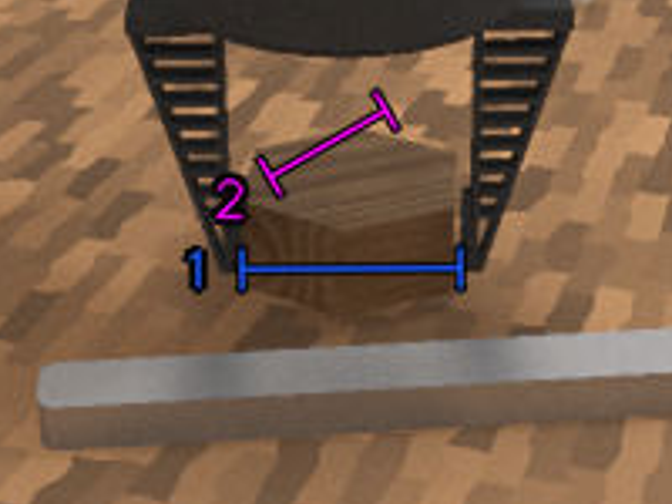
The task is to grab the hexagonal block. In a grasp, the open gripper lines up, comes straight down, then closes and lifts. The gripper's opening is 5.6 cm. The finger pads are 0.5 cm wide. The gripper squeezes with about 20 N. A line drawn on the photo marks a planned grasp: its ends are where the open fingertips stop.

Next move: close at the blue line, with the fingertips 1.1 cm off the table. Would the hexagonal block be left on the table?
Yes.
